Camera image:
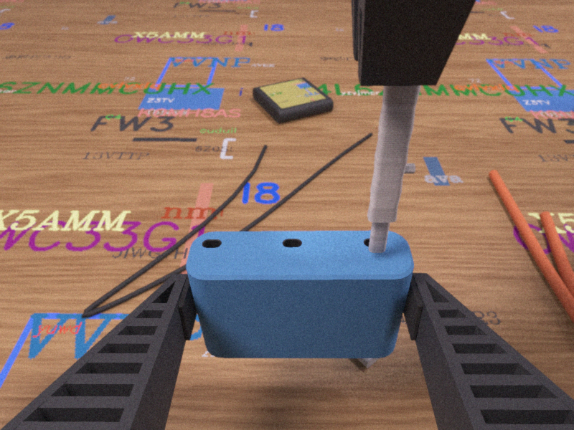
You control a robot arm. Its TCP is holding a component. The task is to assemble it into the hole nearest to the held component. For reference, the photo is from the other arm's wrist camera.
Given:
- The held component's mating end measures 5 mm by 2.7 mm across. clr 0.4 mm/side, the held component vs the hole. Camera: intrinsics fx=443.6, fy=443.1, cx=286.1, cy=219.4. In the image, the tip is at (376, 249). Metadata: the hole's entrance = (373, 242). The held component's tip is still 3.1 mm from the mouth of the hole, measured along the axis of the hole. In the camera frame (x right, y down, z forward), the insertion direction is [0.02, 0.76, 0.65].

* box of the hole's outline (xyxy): [364, 238, 382, 246]
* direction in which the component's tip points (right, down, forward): [0.02, 0.76, 0.65]
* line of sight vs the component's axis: 46.2°
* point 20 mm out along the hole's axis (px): (380, 191)
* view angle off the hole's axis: 47.0°
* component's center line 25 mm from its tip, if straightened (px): (387, 181)
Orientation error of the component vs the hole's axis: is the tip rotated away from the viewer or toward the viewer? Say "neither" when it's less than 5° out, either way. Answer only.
neither
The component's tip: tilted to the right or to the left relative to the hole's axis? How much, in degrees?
0.0°
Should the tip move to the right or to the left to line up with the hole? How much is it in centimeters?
0.13 cm left
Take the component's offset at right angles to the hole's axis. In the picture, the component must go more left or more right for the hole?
More left
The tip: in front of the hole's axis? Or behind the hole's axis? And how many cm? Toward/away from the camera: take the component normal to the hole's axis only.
0.63 cm in front
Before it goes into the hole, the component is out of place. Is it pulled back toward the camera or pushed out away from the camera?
Pulled back
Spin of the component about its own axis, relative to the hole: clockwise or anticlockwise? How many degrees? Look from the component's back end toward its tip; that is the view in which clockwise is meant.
0.2° anticlockwise
